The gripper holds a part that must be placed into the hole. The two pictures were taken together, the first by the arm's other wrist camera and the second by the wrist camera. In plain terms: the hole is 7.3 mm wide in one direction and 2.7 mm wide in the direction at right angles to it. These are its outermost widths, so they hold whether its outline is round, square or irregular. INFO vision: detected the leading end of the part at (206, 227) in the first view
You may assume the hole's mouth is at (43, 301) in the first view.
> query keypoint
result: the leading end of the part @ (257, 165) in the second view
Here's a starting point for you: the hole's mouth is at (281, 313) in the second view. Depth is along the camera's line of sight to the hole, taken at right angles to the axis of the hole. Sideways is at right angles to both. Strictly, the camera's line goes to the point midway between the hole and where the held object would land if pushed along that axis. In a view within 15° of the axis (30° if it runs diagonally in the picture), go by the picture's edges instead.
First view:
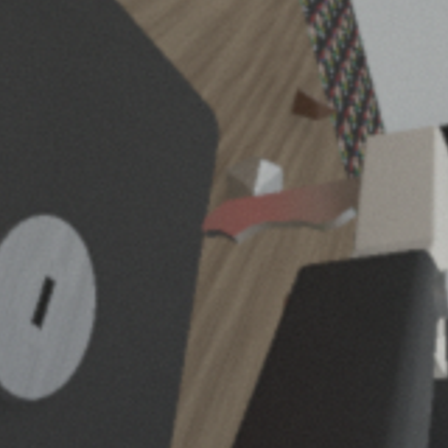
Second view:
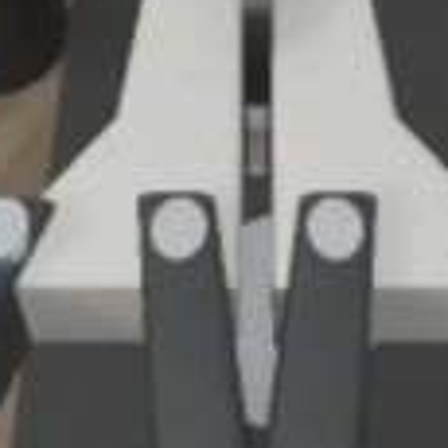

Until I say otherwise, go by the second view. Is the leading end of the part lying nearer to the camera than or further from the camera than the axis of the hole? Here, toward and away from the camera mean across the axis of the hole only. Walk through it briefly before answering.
The second view: leading end at (257, 165), hole at (281, 313)
The first view: leading end at (206, 227), hole at (43, 301)
Let g be the gap along the axis, d the offset away from the second view's camera, and s the offset to the right in the second view
s ≈ -0.1 mm
In the second view it looks 15.4 mm out along the axis: 0.41 g + 0.91 d = 15.4
In the first view it looks 23.3 mm out along the axis: 0.78 g + 0.27 d + 0.57 s = 23.3
Solving: g = 28.5 mm, d = 4.1 mm
Final answer: further

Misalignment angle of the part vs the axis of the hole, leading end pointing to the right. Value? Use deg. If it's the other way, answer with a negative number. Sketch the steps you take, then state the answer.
Leading end at (257, 165)
30 mm back along its center line: (257, 26)
If it were straight, that would be at (232, 15)
The difference has a component of 22.2 px to the right
At about 8.83 px/mm, that's 22.2 / 8.83 = 2.5 mm
Its tail end leans asin(2.5 / 30) = 5° that way, so its leading end points to the left
Final answer: -5

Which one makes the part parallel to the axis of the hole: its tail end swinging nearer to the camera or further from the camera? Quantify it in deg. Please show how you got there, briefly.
If it were straight, the part would be seen about 30° from end-on
It's seen about 27° from end-on
Its tail end leans 30 - 27 = 3° nearer to the camera, so its leading end points further from the camera
Final answer: further, 3 degrees
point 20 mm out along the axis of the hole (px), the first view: (154, 269)
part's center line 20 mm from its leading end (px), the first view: (326, 206)
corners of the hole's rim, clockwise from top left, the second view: (270, 284), (289, 282), (293, 343), (273, 344)
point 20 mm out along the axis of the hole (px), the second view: (268, 235)
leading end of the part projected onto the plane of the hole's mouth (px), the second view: (275, 281)
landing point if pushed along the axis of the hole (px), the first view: (49, 274)
